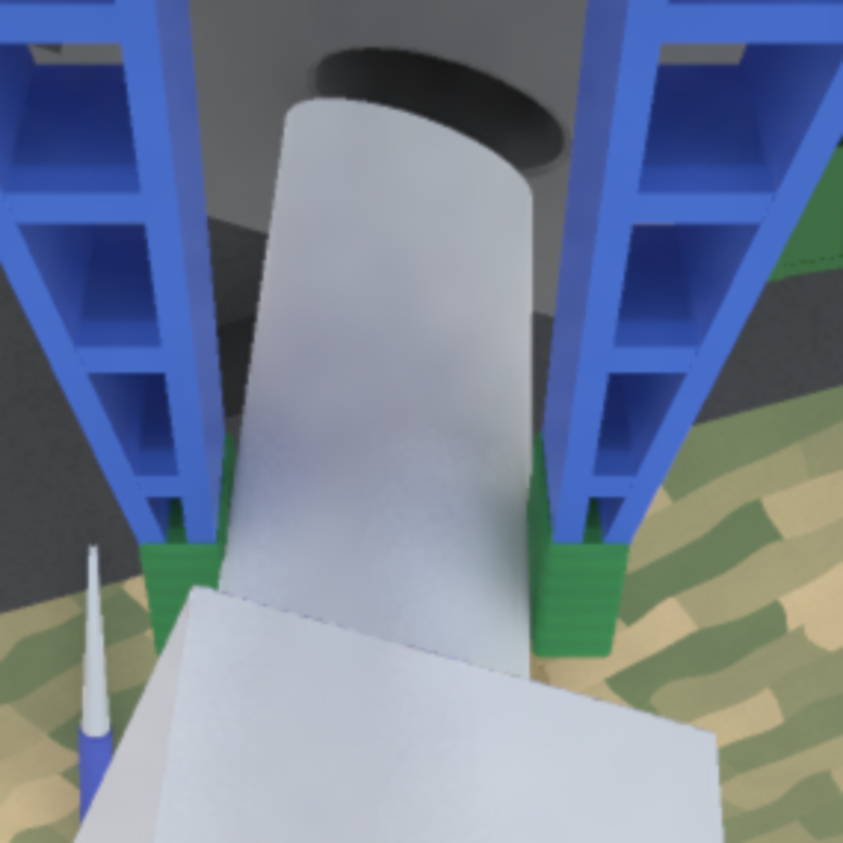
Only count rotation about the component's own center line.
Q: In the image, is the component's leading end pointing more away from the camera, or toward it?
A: Away

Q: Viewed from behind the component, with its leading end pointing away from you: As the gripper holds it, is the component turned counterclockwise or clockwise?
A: Clockwise

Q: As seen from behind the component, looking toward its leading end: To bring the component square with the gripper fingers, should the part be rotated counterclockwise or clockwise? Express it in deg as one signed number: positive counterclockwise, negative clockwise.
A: 21
